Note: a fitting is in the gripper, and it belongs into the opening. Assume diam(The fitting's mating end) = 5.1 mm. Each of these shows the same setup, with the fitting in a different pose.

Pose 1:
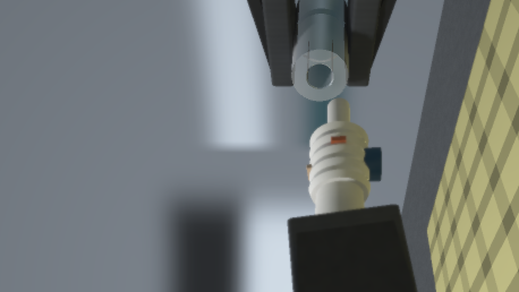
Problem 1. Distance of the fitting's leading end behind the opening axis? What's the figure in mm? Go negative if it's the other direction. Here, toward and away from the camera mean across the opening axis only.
+4.3
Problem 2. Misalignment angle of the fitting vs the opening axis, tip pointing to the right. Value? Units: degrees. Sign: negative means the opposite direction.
-0.7
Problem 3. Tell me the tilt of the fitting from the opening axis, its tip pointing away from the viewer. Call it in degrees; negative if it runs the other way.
-2.3
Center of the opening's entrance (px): [319, 76]
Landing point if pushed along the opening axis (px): [338, 93]

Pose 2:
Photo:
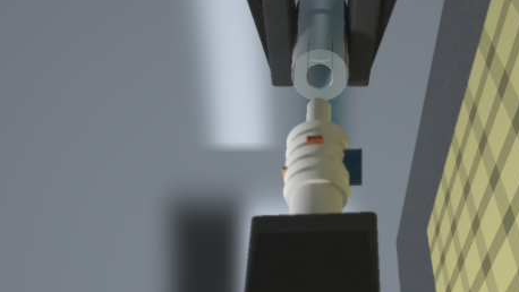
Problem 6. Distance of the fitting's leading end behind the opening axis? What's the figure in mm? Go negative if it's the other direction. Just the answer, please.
0.0
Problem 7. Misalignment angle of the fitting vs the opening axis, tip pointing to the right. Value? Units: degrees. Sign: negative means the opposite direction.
0.0
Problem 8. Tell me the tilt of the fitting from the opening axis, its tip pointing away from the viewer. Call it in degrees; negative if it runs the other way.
0.0
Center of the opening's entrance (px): [319, 76]
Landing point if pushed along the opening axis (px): [319, 76]

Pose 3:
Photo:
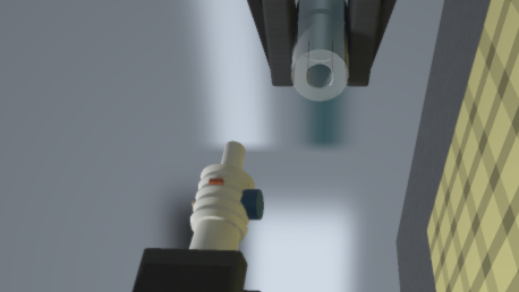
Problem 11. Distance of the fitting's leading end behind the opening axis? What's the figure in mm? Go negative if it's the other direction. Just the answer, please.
+16.5
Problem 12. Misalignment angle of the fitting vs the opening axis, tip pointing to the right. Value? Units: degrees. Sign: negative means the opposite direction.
+3.4
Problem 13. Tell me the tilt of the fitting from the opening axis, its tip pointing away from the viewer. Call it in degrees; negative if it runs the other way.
-0.9
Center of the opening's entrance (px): [319, 76]
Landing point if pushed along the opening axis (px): [238, 123]

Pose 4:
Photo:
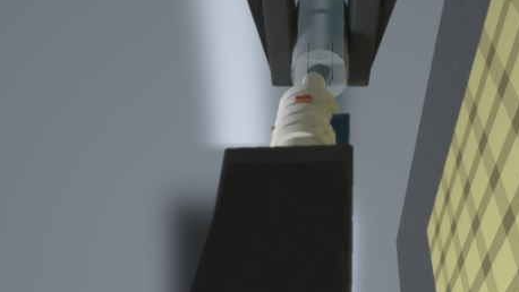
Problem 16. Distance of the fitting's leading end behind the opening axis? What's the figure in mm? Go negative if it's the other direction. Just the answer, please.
+0.1
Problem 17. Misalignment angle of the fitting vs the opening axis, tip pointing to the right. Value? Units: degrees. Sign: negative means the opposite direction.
+4.2
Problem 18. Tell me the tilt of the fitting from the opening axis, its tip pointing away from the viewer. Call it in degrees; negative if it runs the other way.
+6.2
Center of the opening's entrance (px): [319, 76]
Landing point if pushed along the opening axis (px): [314, 77]

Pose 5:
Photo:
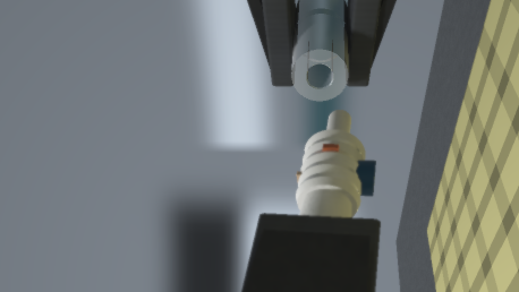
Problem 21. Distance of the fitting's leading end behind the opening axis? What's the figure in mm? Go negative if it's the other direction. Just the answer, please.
+3.1
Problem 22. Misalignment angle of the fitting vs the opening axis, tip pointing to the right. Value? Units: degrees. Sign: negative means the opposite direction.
+6.2
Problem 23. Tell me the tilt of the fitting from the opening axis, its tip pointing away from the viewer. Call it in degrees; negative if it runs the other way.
+2.5
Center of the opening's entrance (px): [319, 76]
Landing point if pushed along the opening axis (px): [340, 88]

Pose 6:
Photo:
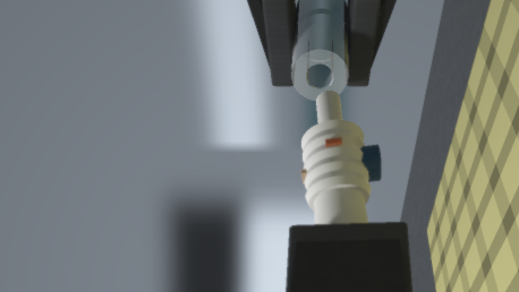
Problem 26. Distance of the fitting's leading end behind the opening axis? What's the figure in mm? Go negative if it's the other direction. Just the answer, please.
-1.4
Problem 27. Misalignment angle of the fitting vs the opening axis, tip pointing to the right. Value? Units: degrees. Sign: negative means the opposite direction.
-5.9
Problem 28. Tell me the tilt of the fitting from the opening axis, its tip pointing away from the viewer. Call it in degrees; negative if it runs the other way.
-7.5
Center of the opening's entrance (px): [319, 76]
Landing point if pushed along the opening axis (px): [328, 71]
